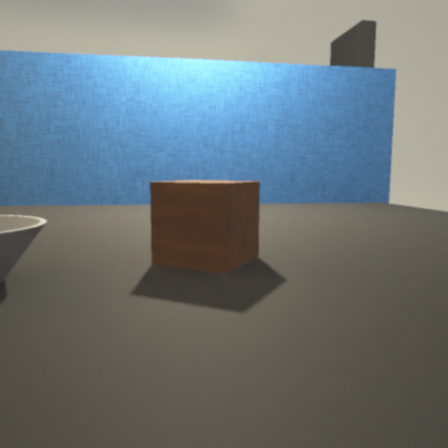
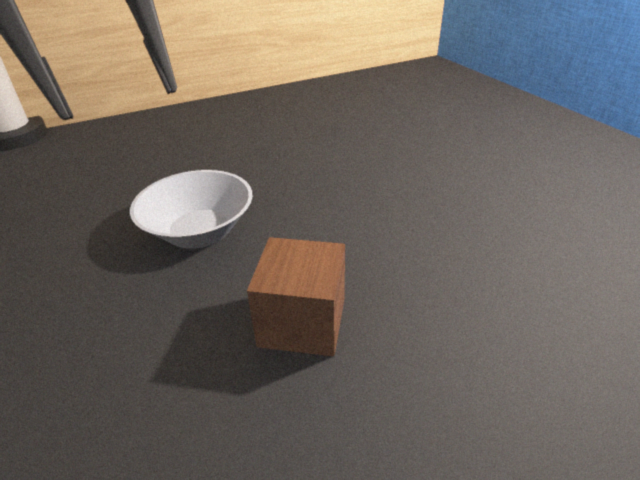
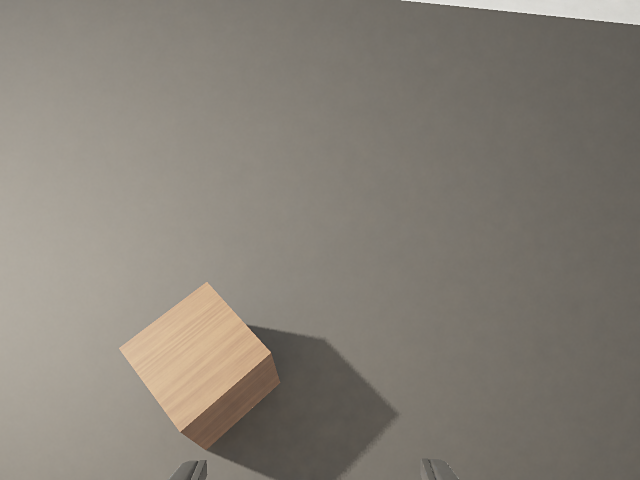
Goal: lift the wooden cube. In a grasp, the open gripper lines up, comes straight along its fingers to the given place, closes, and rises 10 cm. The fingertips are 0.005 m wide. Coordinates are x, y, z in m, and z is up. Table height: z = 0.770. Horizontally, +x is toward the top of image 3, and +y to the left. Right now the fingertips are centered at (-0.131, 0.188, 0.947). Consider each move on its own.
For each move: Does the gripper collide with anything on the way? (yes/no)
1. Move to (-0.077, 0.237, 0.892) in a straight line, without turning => no
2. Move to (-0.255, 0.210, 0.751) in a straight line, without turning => yes
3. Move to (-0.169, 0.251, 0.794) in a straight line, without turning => yes
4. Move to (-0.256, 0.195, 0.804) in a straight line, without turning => no
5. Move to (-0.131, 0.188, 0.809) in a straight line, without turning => no
